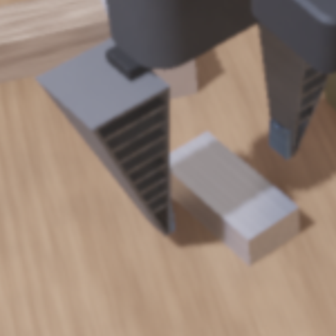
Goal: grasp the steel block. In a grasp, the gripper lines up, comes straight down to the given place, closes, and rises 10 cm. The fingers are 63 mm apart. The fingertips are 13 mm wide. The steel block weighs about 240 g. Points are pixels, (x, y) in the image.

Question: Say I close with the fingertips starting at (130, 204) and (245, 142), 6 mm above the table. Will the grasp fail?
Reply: No
